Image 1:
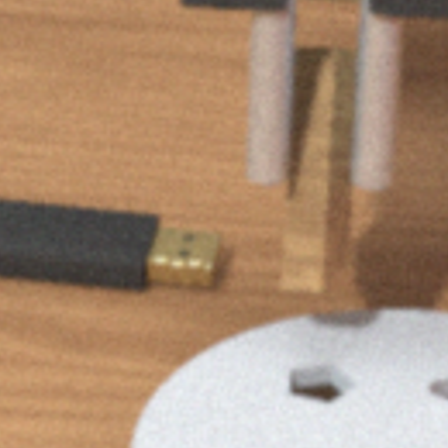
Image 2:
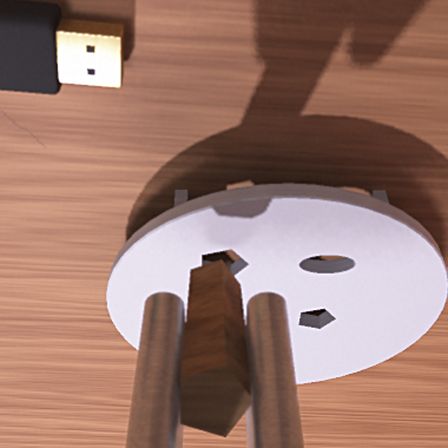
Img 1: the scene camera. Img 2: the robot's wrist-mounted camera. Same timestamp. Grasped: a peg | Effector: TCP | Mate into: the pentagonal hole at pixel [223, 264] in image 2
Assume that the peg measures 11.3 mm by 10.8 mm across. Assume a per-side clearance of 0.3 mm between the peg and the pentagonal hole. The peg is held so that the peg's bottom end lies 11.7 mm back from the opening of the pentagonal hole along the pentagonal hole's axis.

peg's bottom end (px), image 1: (310, 291)
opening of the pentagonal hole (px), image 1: (319, 383)
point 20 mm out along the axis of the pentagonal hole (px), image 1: (324, 279)
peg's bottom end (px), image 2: (213, 284)
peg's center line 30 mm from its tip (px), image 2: (213, 365)
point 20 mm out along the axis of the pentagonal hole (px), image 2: (223, 345)
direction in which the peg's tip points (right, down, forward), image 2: [-0.02, -0.11, 0.99]
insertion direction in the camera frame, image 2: [-0.01, -0.63, 0.77]
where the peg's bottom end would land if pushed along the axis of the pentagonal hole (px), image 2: (213, 239)
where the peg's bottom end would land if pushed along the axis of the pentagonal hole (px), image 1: (307, 350)
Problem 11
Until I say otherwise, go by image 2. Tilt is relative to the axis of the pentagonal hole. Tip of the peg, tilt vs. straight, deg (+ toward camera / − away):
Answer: -33°
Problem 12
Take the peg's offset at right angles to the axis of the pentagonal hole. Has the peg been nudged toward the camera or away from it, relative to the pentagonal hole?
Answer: Toward it
